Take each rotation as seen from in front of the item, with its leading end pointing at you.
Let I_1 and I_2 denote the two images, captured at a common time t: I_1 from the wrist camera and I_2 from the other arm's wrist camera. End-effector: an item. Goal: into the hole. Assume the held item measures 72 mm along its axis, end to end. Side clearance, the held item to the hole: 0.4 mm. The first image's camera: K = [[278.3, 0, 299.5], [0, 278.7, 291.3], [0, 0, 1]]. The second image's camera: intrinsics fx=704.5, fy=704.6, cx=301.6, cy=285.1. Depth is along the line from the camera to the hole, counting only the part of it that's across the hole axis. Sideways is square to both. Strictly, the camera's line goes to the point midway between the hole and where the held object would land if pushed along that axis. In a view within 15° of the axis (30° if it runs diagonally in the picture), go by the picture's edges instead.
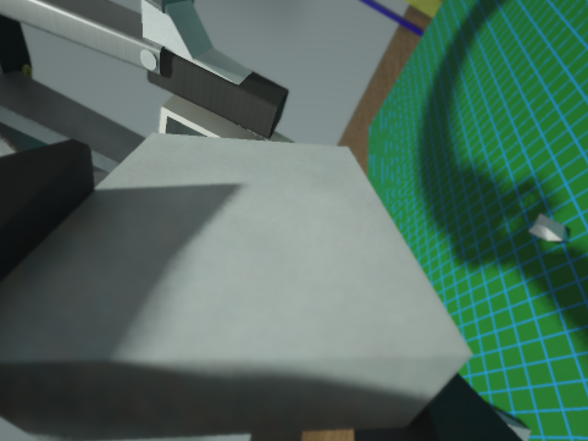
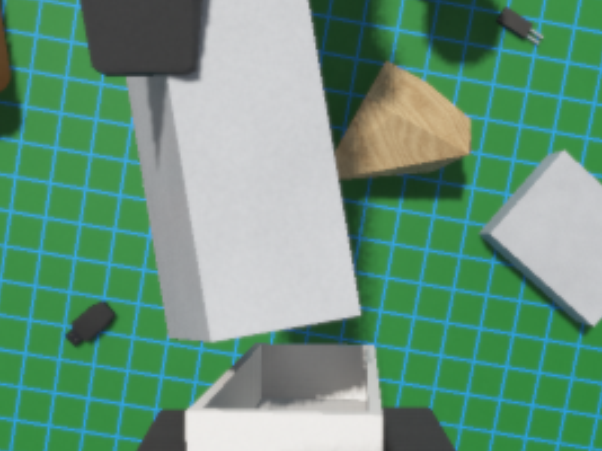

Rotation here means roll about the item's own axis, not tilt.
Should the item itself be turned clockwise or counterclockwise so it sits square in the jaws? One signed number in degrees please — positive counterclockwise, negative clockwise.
+22.0

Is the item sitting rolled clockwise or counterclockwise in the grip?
clockwise
